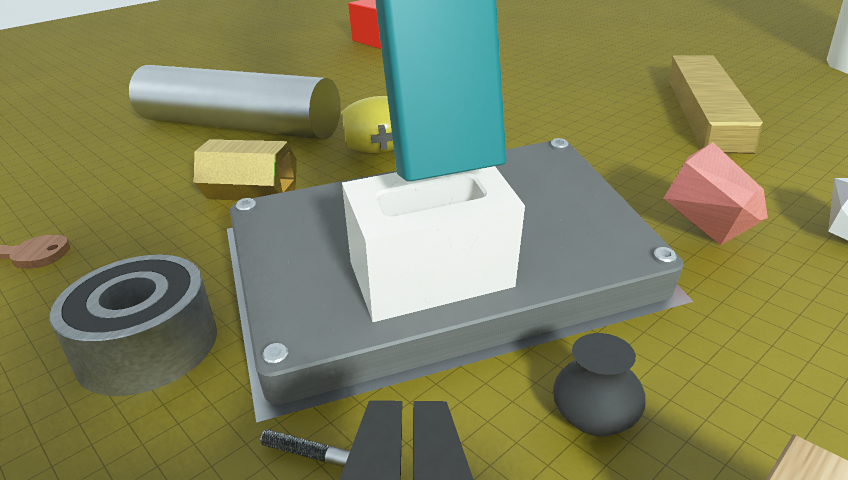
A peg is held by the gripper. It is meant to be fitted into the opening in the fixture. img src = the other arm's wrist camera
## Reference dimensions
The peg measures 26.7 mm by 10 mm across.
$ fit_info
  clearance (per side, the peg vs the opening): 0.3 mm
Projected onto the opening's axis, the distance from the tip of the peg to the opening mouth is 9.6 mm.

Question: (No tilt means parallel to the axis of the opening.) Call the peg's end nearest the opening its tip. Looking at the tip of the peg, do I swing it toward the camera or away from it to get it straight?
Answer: Away
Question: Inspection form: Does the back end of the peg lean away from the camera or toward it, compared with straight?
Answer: The back end leans 20° away from the camera.
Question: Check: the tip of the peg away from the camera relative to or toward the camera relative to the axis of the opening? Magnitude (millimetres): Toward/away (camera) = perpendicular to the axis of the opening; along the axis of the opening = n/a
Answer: Toward, 3 mm
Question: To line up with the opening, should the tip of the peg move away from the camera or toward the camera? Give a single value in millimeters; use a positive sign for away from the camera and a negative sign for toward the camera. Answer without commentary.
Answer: 3
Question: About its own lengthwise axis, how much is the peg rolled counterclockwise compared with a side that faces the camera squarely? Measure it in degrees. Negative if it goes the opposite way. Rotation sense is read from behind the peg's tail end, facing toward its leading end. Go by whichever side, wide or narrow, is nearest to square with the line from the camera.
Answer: 18
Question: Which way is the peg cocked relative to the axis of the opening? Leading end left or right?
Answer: Right
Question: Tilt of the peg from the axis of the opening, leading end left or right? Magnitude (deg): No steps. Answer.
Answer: Right, 6°
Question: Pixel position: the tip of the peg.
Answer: (451, 169)
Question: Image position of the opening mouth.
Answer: (431, 194)
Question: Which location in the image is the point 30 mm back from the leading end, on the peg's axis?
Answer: (440, 44)
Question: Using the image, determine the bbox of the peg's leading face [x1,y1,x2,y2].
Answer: [397, 157, 506, 182]
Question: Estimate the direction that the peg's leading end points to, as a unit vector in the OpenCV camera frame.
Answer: [0.11, 0.94, 0.34]
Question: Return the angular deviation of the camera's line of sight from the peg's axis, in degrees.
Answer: 76°
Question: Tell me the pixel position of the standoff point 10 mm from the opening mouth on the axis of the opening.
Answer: (431, 161)
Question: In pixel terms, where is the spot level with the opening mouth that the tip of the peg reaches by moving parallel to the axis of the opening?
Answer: (451, 200)
